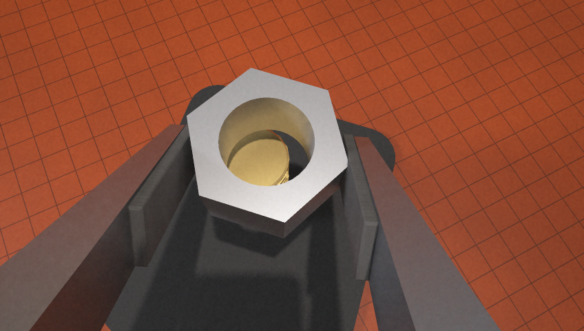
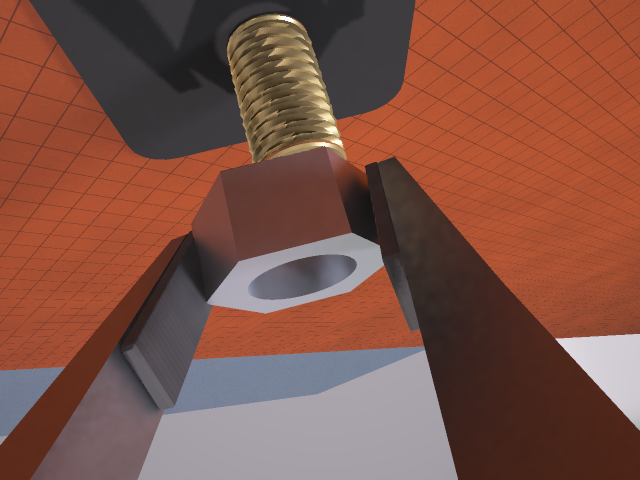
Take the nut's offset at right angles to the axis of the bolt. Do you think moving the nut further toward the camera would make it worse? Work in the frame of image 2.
Yes
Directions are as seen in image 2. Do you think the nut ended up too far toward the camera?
Yes
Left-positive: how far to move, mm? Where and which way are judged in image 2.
-5.5 mm
